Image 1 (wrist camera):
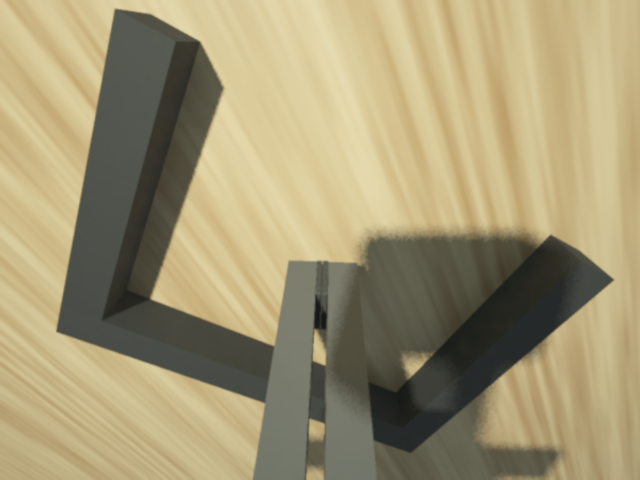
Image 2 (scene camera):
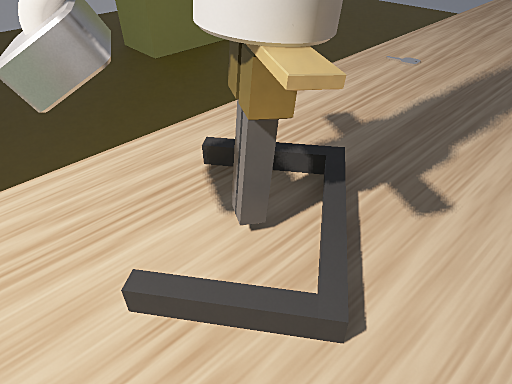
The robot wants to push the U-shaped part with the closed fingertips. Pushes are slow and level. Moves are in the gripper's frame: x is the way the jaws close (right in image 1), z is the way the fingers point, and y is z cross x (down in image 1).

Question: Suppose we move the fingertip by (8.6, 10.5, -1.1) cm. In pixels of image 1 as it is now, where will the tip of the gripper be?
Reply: (485, 454)

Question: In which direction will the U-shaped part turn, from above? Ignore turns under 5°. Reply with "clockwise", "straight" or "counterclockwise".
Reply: clockwise

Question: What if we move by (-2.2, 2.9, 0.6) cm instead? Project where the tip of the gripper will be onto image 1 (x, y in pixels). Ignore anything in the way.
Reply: (267, 318)
